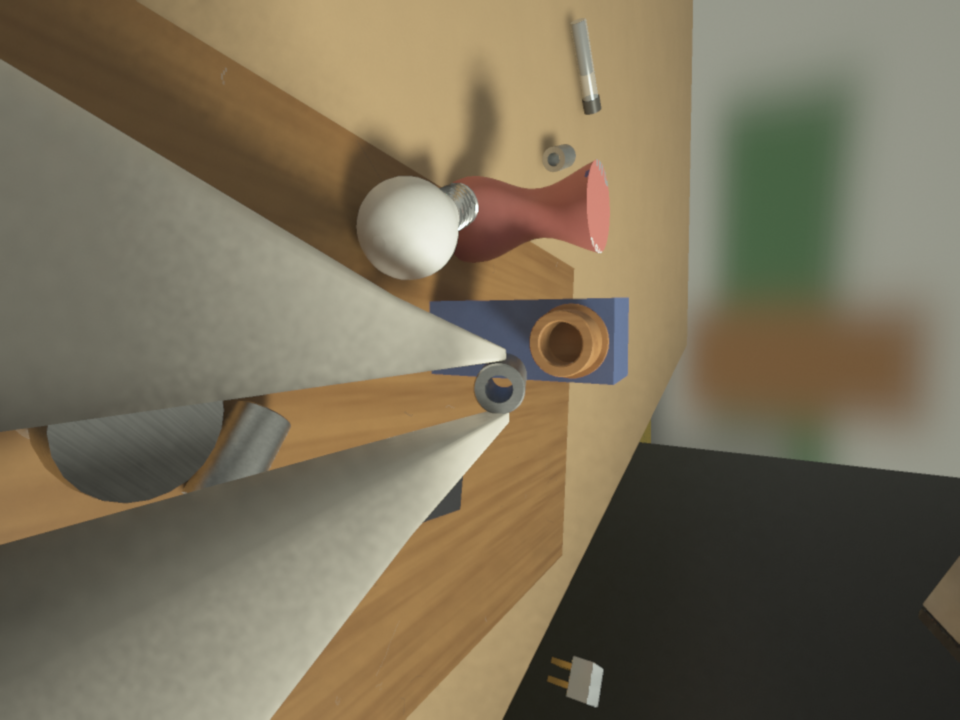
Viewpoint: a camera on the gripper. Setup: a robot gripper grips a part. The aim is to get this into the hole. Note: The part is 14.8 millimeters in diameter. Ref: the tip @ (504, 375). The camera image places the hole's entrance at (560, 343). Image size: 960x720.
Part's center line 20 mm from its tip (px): (499, 386)
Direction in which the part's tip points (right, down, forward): [0.11, -0.14, 0.98]
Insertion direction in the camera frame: [0.47, -0.11, 0.88]
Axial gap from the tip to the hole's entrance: 13.1 mm
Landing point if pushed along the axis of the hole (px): (519, 369)
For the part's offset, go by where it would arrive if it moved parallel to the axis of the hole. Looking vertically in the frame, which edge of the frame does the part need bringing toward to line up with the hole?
The top edge
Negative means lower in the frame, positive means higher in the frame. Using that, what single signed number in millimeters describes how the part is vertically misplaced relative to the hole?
-4.7 mm
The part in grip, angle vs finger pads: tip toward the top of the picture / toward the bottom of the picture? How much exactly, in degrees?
Up, 6 degrees
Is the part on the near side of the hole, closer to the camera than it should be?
No
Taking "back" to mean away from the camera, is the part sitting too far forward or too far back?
too far back
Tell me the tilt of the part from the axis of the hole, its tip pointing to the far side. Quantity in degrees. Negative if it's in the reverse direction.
+20
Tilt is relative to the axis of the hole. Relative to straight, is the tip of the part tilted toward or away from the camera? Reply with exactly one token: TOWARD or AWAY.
AWAY
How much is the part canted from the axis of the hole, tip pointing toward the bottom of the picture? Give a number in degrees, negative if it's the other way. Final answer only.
-8
